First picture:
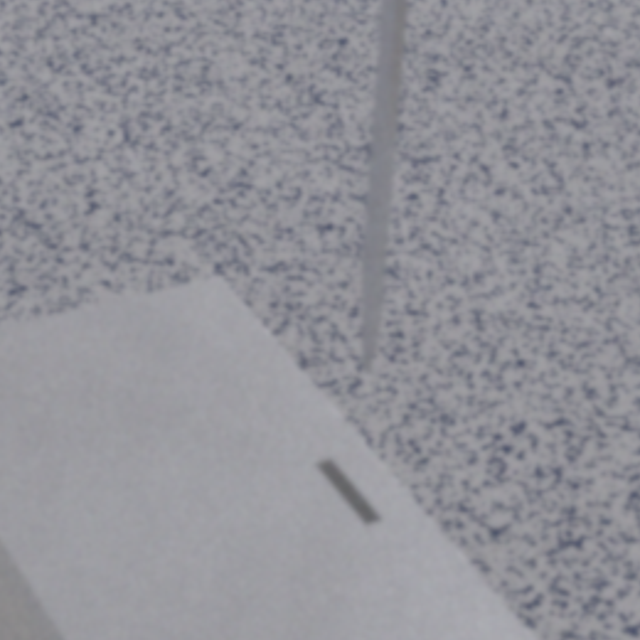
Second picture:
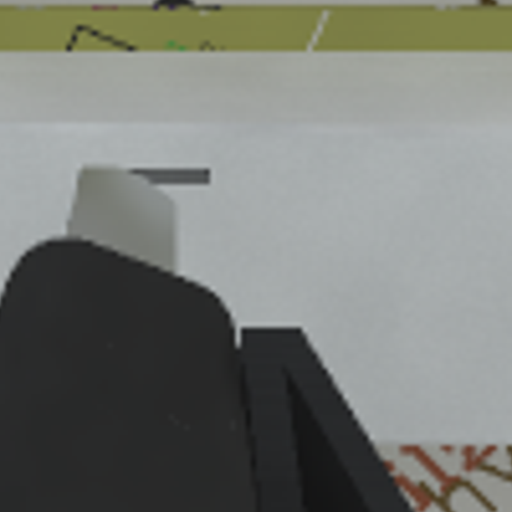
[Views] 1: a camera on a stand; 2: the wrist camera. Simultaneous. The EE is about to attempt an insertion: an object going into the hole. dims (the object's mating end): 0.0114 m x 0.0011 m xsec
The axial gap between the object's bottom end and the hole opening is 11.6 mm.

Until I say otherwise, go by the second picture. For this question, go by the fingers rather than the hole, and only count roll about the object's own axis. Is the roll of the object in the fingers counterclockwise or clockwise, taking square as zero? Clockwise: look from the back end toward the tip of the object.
clockwise
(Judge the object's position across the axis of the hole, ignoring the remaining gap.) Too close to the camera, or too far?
Too close.
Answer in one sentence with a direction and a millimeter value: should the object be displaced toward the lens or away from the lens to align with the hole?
It should be displaced 4 mm away from the lens.
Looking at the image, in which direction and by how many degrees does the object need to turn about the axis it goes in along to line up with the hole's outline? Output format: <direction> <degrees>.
counterclockwise 21
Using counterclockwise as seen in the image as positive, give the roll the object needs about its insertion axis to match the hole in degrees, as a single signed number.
21
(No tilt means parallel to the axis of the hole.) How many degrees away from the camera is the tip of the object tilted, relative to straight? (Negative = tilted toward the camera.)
4°
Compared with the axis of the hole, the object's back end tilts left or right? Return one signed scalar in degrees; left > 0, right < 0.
1
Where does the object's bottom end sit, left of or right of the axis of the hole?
left
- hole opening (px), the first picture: (348, 491)
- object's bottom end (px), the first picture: (365, 365)
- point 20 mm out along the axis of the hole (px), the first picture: (353, 319)
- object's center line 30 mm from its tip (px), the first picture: (388, 80)
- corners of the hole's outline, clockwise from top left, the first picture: (314, 463), (331, 458), (383, 520), (365, 524)
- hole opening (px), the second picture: (160, 175)
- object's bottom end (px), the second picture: (128, 173)
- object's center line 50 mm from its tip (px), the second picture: (116, 292)
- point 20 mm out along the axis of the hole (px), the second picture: (165, 223)
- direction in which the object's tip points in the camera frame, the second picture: [0.04, -0.20, 0.98]
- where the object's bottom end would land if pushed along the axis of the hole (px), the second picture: (128, 147)
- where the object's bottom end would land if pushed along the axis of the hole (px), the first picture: (362, 463)
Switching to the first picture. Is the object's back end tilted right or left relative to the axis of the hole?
right
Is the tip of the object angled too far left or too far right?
Too far left
